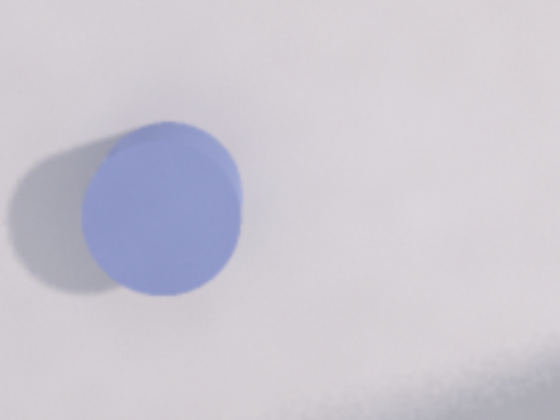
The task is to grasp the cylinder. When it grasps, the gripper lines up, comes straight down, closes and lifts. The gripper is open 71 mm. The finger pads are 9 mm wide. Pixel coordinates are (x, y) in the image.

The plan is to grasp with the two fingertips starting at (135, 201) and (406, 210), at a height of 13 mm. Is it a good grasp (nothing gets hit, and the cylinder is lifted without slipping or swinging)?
No.
